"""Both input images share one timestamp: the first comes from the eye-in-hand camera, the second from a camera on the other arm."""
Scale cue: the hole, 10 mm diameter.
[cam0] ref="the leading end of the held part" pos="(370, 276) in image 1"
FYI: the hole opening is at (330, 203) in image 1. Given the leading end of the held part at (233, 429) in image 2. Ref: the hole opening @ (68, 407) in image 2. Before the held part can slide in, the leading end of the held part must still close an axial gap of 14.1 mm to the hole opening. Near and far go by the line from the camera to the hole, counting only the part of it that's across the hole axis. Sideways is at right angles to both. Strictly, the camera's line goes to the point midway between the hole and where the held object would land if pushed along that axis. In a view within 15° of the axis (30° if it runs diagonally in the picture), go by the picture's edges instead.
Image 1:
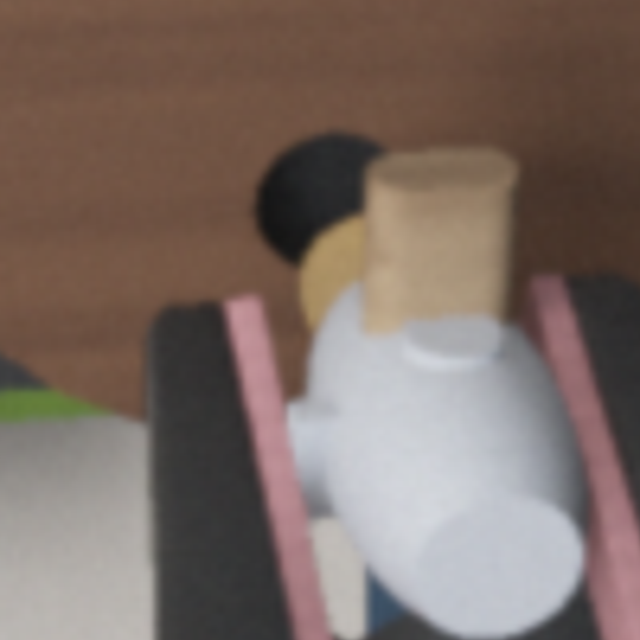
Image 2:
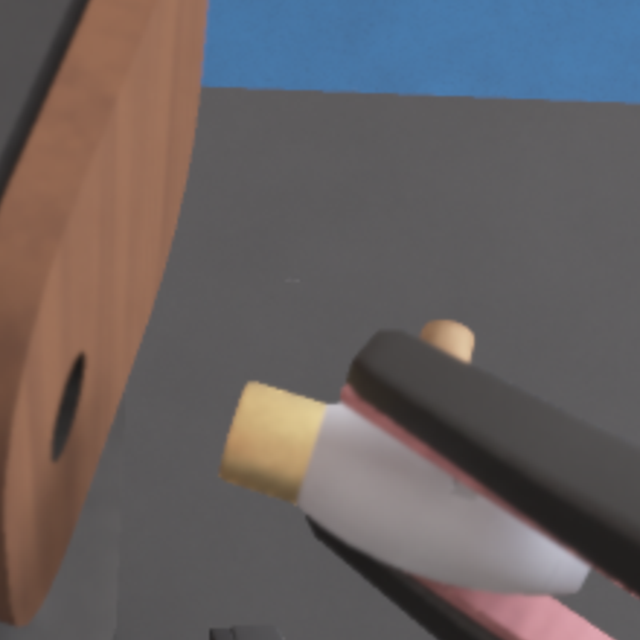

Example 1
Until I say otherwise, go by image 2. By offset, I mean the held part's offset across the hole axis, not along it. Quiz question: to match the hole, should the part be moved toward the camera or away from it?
Toward it

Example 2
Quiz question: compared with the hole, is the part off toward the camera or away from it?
Away from it

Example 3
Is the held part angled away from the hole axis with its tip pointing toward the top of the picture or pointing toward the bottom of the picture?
up
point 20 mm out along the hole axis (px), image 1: (392, 352)
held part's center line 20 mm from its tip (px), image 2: (467, 504)
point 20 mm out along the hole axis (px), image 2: (296, 468)
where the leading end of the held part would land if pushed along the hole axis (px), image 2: (75, 387)
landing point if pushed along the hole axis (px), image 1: (328, 175)

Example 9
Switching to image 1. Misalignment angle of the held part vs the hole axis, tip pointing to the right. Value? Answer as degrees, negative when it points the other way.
-0.4

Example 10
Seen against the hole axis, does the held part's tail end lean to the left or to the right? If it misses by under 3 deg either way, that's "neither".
neither
